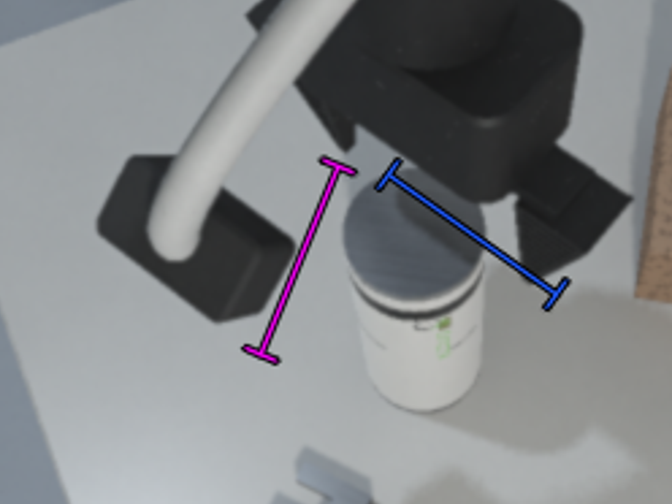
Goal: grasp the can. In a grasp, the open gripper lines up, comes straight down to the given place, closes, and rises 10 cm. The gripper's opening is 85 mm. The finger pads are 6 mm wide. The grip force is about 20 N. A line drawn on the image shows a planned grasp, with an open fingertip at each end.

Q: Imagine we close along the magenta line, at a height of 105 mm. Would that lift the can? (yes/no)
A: no
